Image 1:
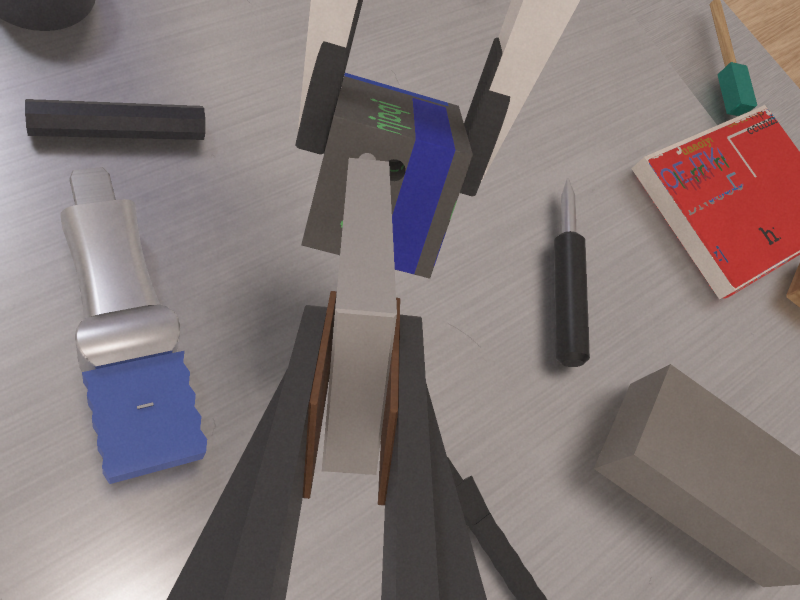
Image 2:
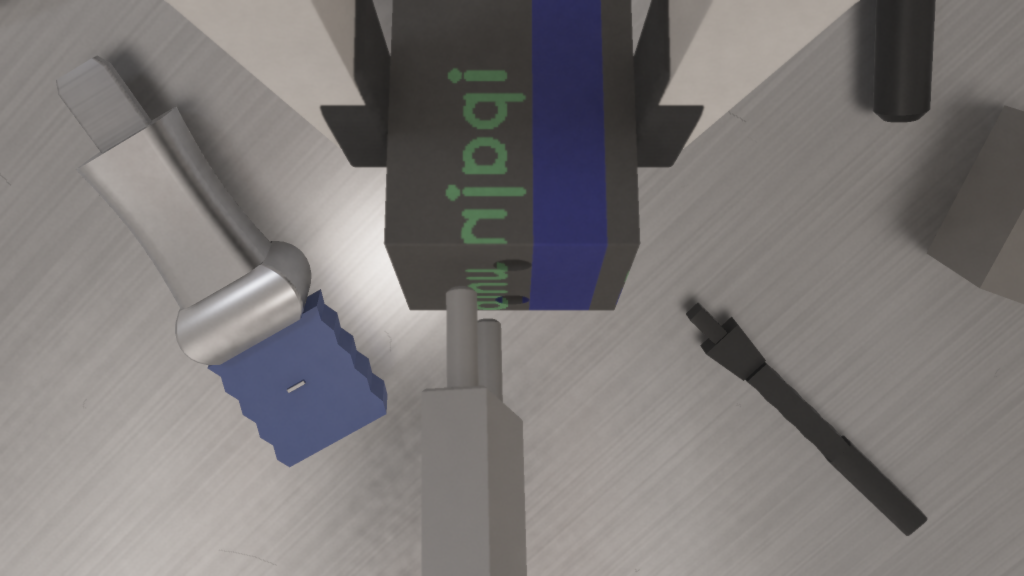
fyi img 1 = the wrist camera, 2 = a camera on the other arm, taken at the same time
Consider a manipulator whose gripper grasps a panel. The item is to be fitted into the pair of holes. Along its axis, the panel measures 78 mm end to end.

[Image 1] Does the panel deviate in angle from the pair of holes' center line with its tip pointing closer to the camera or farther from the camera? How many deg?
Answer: 0°
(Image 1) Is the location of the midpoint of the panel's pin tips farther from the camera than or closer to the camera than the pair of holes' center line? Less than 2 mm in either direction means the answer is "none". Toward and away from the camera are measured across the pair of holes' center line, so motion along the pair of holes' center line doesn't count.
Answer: closer
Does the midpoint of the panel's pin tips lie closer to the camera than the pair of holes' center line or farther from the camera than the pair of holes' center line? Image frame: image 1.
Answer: closer
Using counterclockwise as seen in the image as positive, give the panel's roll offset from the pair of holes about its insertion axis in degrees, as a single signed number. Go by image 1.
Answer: 10
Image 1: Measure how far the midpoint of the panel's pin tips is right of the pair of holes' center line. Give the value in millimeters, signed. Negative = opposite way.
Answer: -4.8
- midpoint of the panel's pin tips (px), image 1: (363, 198)
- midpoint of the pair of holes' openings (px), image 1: (383, 205)
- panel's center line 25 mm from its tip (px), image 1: (362, 243)
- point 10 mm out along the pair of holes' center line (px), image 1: (383, 221)
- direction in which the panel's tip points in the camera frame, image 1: [-0.03, -0.48, 0.88]
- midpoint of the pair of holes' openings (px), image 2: (512, 283)
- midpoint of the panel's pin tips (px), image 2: (475, 305)
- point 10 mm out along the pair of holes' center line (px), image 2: (512, 350)
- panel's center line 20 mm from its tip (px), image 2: (477, 446)
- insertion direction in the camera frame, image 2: [0.00, -0.96, 0.27]
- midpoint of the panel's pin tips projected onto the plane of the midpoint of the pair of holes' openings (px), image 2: (475, 280)
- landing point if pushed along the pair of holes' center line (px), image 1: (364, 192)
